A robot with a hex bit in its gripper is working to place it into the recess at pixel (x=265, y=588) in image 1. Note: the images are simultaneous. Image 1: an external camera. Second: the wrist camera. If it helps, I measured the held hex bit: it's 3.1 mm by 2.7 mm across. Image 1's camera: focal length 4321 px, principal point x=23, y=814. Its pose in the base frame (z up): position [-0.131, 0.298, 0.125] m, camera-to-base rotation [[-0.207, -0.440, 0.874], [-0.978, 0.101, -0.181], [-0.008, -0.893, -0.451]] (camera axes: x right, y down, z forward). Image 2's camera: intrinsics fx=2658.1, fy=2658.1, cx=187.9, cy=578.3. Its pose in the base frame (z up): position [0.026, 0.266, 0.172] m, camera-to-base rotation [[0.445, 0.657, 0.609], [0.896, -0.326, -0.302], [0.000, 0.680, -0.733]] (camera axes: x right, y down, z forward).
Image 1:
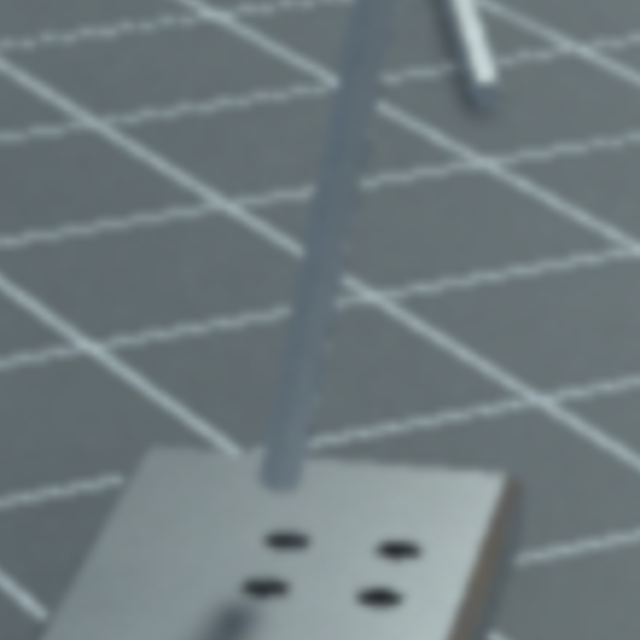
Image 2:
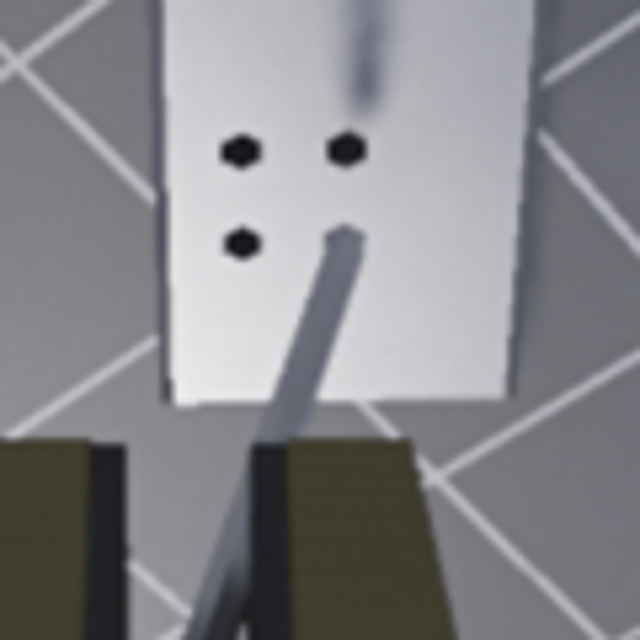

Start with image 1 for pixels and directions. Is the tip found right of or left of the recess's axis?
Right
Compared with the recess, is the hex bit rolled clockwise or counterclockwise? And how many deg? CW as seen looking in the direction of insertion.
Hard to tell from this view: somewhere between 29 degrees clockwise and 6 degrees counterclockwise. I'd look again from closer, or from another side.
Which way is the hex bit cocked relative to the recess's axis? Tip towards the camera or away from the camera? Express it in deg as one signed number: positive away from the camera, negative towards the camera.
14
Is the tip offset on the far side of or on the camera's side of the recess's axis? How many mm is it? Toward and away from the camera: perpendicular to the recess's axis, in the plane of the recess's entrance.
3.8 mm to the far side
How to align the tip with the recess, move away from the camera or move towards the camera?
Towards
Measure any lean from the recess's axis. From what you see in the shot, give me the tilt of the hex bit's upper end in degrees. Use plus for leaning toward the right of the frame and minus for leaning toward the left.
8°
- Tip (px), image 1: x=278, y=482
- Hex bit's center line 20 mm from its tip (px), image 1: x=328, y=238
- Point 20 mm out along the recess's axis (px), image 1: x=270, y=311
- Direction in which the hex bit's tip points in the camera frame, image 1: [-0.12, 0.75, 0.65]
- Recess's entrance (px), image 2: x=347, y=150
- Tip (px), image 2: x=348, y=242
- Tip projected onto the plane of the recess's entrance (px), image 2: x=344, y=193
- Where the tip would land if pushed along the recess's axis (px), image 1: x=277, y=566
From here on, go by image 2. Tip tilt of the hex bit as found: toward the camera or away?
As found, the tip is tilted 13° away from the camera.
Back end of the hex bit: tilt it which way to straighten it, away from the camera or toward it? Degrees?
Away from the camera, 13°
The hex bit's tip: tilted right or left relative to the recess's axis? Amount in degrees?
10 degrees right
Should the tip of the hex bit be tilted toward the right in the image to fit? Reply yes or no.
no
